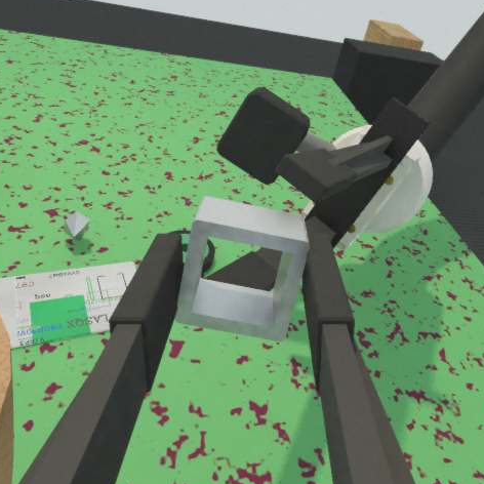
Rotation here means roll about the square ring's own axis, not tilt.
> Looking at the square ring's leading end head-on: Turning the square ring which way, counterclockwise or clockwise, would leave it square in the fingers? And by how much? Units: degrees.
clockwise, 12°
